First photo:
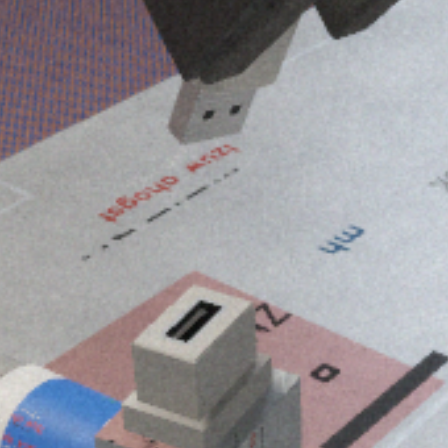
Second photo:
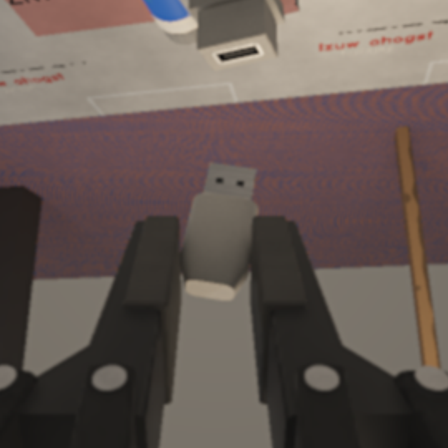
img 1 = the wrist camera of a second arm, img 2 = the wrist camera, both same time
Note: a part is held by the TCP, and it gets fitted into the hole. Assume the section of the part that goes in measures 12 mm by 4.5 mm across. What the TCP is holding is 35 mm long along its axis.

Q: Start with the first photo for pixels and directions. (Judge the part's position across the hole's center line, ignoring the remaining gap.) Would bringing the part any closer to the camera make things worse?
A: Yes
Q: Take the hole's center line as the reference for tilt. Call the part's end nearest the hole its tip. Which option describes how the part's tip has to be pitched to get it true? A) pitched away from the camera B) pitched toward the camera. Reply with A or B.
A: B
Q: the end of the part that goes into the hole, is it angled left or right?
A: left
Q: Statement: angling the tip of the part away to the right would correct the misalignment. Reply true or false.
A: true
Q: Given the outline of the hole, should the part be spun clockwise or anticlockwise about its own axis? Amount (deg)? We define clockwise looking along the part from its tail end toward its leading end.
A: anticlockwise, 22°
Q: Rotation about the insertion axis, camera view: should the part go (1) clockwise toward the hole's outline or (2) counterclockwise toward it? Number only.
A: 2
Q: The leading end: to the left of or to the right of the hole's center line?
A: right
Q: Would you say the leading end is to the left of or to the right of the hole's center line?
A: right
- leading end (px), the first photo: [203, 131]
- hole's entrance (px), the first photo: [193, 321]
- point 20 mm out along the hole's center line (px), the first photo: [186, 223]
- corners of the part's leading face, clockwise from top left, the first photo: [165, 128], [224, 116], [240, 134], [181, 146]
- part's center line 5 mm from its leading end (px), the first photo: [212, 106]
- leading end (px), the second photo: [232, 171]
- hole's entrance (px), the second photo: [238, 53]
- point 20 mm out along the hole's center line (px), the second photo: [239, 115]
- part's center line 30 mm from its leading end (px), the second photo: [213, 269]
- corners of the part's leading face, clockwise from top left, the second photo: [210, 162], [256, 168], [254, 179], [209, 173]
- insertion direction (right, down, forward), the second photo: [0.00, -0.94, 0.34]
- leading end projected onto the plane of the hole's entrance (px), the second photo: [231, 46]
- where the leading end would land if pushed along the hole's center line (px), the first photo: [216, 325]
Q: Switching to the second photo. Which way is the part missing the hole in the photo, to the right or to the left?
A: It's missing it to the left.
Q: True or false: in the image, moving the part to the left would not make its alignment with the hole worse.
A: False
